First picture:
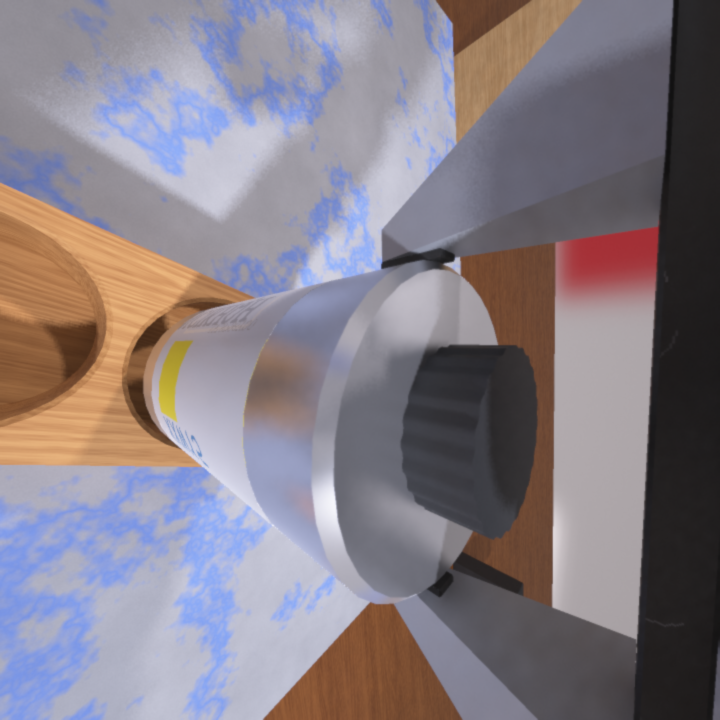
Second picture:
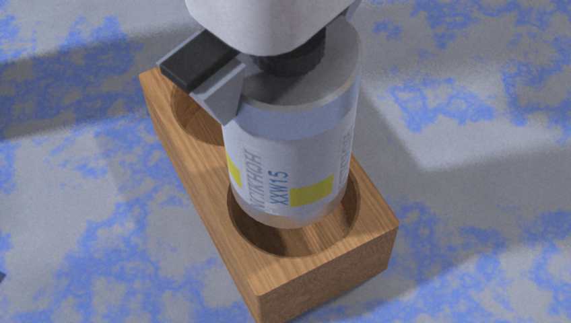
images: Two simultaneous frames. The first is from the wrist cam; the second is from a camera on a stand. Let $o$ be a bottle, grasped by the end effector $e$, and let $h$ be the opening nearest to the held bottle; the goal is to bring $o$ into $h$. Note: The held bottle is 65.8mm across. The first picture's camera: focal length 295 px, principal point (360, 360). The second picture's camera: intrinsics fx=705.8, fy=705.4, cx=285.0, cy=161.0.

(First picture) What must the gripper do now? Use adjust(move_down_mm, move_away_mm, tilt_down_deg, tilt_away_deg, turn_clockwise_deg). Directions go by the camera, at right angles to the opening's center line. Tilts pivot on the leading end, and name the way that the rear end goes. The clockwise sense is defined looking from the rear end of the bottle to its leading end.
adjust(-1.7, 2.5, 0, 0, 0)
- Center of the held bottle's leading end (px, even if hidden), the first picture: (228, 379)
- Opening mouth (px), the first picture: (218, 374)
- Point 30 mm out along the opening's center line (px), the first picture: (243, 379)
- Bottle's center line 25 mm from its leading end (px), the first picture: (253, 385)
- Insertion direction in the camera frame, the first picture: [-0.72, -0.04, 0.70]
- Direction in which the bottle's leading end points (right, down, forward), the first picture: [-0.72, -0.04, 0.70]
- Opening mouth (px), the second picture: (293, 197)
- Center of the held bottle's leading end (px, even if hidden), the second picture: (288, 177)
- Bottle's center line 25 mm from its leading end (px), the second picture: (288, 154)
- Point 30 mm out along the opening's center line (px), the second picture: (293, 171)
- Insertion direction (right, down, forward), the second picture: [0.01, 0.53, 0.85]
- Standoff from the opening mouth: 20.4 mm
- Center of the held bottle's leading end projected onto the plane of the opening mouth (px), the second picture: (289, 195)
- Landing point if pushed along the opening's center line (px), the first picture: (212, 376)
